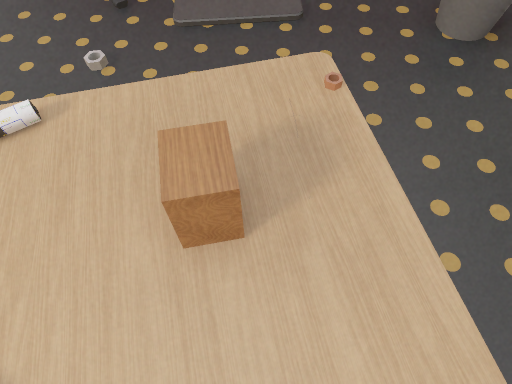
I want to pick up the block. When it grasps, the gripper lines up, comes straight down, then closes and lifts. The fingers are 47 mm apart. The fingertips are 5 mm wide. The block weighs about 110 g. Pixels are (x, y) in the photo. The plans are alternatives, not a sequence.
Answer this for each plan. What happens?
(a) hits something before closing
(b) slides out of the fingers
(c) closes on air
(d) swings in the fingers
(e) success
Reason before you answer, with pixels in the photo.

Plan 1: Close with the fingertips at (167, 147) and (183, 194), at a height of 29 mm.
Way in: a finger hits the block at (169, 163).
Answer: a

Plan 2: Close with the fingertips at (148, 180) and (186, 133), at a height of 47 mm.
Way in: clear.
The fingers overlap it by 22 mm from their tips.
They meet a corner or a slope.
That's too steep for friction to hold.
Answer: b
